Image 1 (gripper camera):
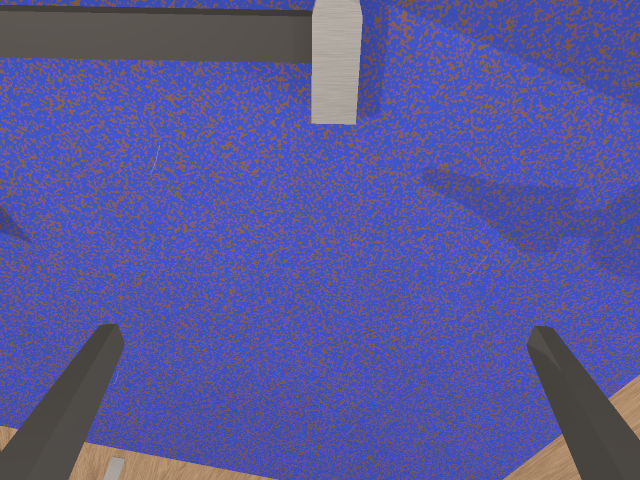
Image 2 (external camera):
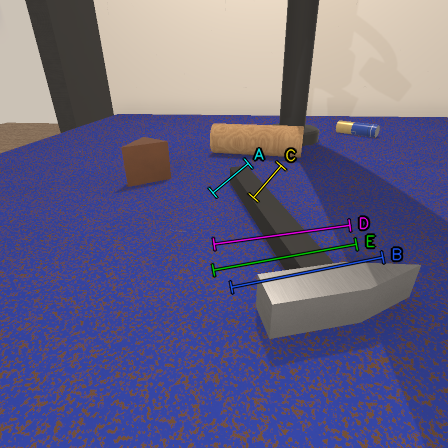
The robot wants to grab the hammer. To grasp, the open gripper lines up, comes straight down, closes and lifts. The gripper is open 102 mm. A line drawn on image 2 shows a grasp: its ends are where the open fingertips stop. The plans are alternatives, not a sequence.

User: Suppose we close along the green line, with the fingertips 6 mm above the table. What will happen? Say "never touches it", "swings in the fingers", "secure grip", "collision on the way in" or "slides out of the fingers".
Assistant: secure grip

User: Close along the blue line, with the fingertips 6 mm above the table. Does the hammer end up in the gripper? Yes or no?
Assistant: Yes

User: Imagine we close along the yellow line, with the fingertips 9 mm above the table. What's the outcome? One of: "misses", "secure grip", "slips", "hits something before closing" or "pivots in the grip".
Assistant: hits something before closing

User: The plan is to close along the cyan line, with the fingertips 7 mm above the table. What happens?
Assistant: It slips out as the fingers close.
